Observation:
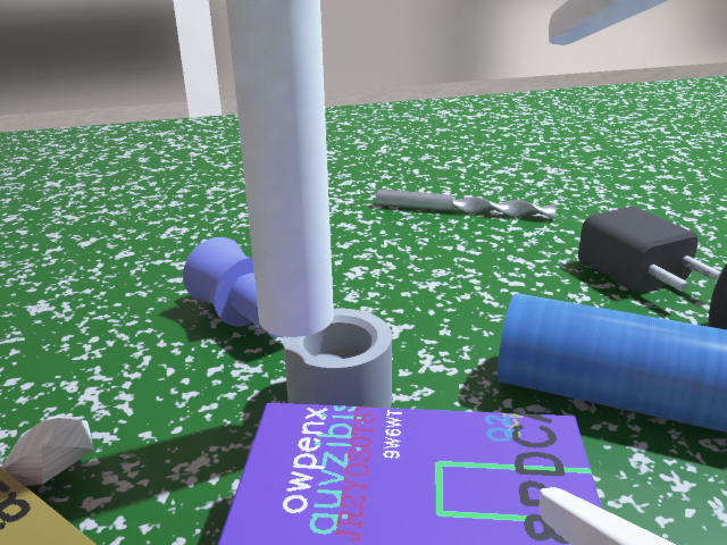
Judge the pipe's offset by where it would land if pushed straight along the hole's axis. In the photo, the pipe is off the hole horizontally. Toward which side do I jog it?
The right side

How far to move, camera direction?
12.1 mm away from the camera.

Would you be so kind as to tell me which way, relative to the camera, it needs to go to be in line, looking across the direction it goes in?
Away from the camera

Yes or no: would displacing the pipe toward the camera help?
No
